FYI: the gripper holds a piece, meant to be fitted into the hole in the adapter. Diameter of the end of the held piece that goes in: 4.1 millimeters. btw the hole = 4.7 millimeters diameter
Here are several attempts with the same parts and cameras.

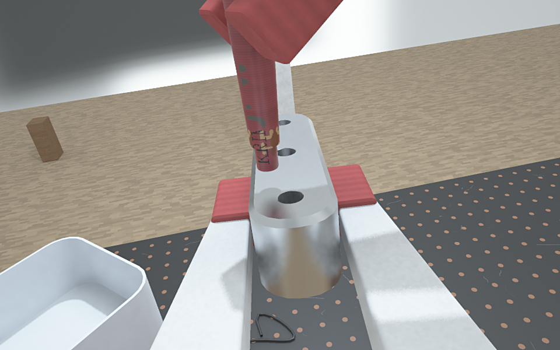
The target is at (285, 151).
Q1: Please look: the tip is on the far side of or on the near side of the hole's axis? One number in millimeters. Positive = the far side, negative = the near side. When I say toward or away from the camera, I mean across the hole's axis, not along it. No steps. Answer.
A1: -16.0
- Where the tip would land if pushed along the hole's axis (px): (270, 186)
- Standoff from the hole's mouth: 4.2 mm

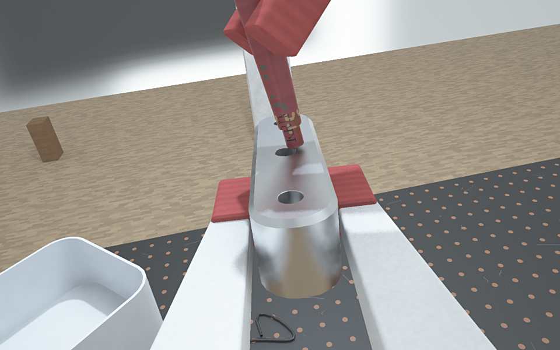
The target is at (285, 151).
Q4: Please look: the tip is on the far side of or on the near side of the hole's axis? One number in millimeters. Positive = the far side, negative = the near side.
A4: 1.7
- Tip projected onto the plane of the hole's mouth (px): (295, 147)
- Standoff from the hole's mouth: 0.7 mm

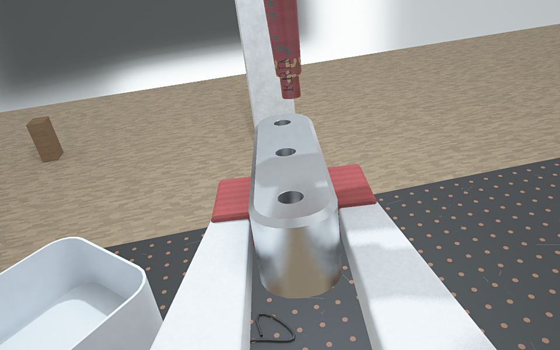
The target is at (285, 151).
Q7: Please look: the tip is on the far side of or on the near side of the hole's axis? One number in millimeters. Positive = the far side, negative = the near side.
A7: 1.3
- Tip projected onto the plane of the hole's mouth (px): (297, 148)
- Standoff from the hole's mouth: 12.0 mm

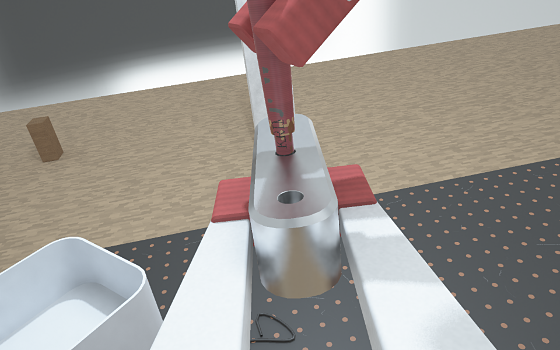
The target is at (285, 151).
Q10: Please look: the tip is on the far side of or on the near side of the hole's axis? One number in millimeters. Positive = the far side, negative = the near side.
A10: 0.0
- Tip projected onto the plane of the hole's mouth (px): (285, 151)
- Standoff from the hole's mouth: 0.2 mm

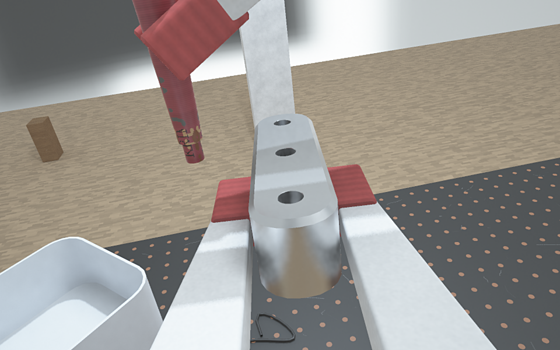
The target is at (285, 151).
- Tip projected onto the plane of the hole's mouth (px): (196, 163)
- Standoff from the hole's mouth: 1.0 mm
